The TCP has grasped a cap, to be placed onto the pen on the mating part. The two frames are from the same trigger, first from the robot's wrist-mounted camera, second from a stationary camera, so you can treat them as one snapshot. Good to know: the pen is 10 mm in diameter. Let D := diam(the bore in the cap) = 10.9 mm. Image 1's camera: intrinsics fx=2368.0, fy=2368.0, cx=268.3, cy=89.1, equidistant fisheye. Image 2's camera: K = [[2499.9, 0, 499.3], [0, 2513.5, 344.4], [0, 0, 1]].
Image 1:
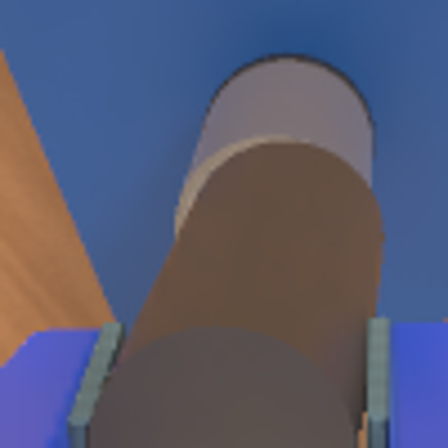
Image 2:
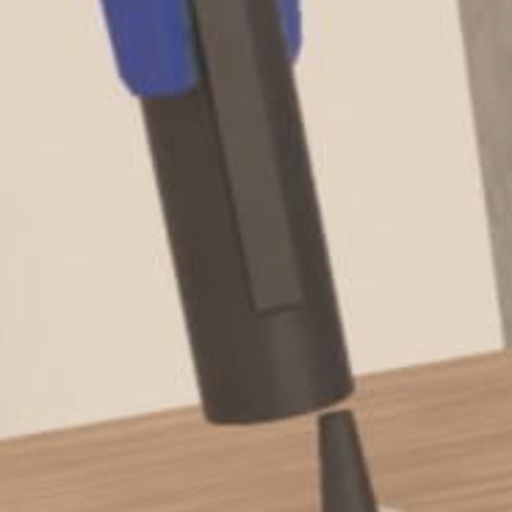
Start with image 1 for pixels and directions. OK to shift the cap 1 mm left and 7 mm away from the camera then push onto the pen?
Yes. It's already straight, so go ahead.
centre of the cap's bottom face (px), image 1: [286, 236]
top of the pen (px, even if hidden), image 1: [256, 324]
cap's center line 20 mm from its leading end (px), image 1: [262, 315]
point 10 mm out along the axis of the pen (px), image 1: [248, 372]
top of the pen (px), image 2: [335, 413]
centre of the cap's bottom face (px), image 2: [280, 406]
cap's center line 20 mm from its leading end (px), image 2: [234, 173]
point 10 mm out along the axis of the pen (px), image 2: [317, 294]
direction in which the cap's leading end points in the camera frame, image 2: [0.18, 0.97, 0.18]
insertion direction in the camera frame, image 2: [0.13, 0.98, 0.17]
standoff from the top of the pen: 0 mm
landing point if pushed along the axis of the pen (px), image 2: [281, 411]
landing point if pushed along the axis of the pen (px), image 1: [286, 234]

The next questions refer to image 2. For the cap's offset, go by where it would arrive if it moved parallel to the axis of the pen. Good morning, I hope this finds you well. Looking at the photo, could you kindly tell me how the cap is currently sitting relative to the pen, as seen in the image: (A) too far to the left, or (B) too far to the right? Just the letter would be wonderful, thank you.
A
